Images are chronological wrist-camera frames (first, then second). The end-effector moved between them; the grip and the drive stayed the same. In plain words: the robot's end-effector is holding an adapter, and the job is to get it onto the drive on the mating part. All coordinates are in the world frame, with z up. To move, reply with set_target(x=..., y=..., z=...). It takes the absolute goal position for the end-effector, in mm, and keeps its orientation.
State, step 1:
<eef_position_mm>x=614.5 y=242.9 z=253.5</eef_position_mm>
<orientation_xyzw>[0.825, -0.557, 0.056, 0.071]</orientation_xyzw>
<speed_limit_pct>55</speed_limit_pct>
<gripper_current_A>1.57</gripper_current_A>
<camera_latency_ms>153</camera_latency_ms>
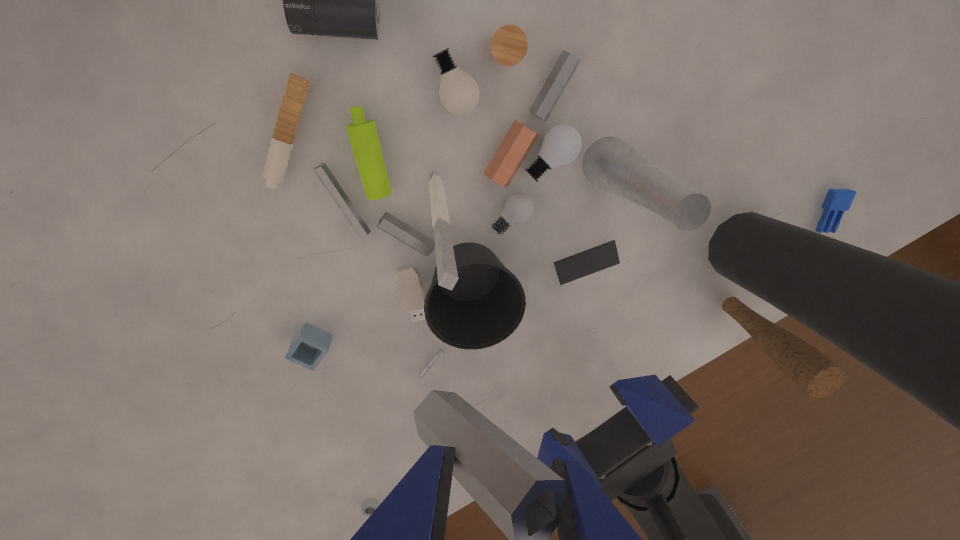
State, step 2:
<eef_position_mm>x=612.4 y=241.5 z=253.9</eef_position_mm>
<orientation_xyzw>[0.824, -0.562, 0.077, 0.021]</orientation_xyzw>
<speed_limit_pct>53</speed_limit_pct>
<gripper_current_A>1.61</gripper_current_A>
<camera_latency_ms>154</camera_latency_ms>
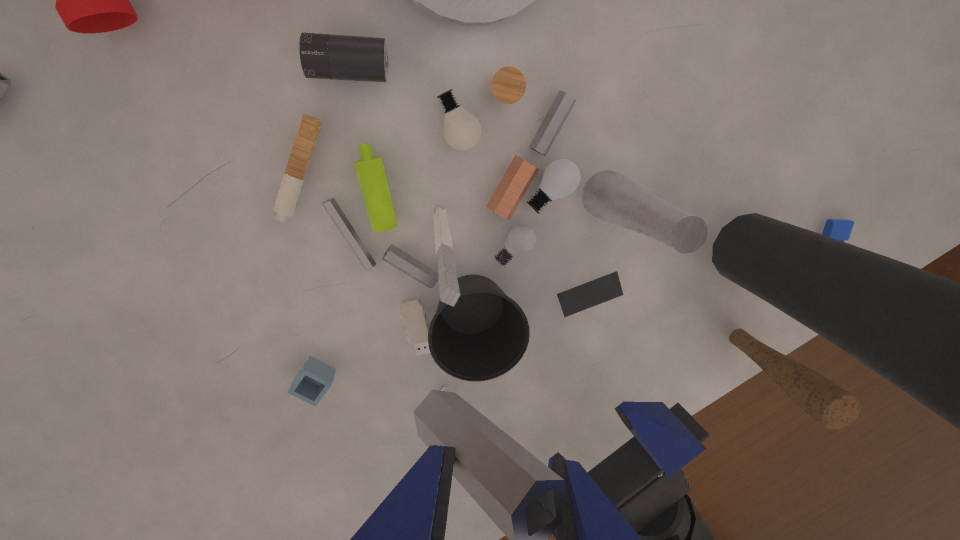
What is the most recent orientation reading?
[0.824, -0.562, 0.077, 0.021]
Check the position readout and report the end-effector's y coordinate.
241.5
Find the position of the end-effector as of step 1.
x=614.5 y=242.9 z=253.5
